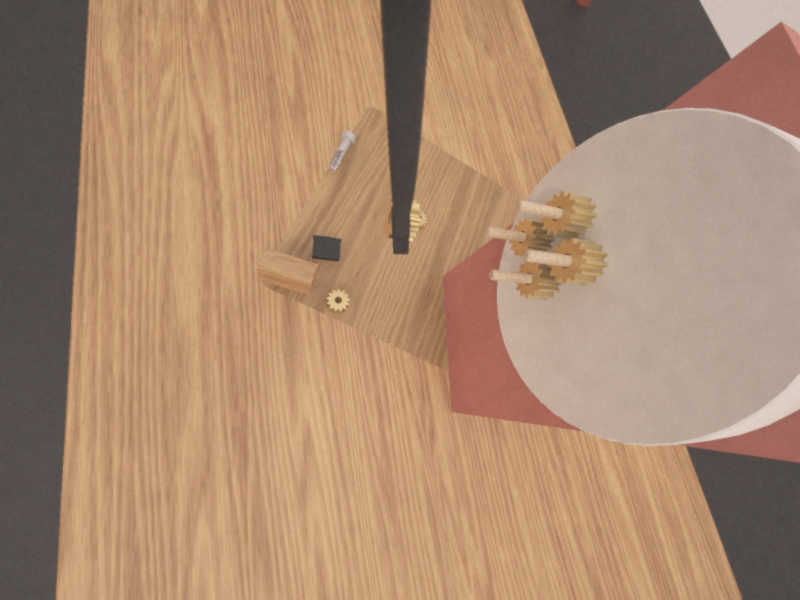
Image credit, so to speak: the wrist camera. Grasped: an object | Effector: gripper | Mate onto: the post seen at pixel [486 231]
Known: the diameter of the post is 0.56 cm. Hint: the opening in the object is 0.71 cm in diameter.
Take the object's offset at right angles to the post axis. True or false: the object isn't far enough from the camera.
False
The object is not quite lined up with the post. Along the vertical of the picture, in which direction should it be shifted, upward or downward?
Upward
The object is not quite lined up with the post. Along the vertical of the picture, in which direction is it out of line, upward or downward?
Downward
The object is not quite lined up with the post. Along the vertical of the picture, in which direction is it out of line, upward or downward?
Downward
